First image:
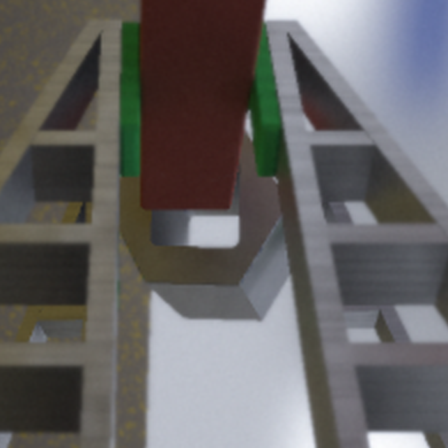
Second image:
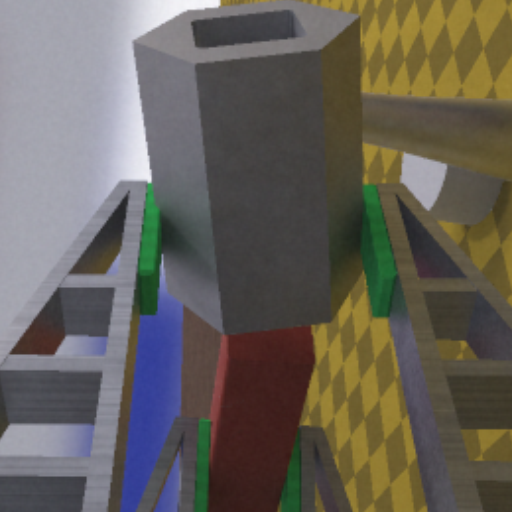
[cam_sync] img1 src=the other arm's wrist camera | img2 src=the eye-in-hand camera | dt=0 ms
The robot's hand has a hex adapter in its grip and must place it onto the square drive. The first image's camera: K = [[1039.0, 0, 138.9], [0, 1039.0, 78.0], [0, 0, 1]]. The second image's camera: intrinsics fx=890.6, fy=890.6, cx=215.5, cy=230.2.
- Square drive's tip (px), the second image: (270, 330)
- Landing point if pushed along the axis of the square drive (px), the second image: (257, 331)
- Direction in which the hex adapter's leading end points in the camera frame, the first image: [-0.20, -0.35, -0.91]
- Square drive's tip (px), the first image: (184, 168)

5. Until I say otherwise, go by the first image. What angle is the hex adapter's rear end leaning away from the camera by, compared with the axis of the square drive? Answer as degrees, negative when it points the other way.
+12

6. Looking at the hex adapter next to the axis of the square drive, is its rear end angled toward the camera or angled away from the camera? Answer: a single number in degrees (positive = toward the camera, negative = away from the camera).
-12
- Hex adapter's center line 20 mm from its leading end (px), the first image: (212, 232)
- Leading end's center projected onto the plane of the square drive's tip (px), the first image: (198, 172)

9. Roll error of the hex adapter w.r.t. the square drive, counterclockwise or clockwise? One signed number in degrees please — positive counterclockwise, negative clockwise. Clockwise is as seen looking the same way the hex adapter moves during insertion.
+4
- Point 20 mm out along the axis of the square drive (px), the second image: (291, 224)
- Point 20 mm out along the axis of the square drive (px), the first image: (179, 226)
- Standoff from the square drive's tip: 9.8 mm
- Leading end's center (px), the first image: (195, 202)
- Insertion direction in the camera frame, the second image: [-0.10, 0.78, 0.62]
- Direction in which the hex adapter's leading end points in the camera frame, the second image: [0.09, 0.88, 0.46]
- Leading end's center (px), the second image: (266, 282)
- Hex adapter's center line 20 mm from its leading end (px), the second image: (256, 151)
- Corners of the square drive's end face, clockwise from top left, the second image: (227, 297), (309, 304), (315, 365), (227, 358)

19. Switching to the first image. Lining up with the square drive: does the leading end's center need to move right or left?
Left

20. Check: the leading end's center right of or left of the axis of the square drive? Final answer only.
Right

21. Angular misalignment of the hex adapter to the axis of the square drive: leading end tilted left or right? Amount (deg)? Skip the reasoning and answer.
10 degrees left

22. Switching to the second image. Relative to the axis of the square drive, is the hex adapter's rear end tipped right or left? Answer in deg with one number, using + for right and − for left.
-13

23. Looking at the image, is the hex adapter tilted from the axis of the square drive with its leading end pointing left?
No

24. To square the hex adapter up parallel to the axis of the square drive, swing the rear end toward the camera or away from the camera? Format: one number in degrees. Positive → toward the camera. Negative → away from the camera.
+9

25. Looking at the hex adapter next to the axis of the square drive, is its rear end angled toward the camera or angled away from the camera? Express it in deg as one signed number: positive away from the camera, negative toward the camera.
+9
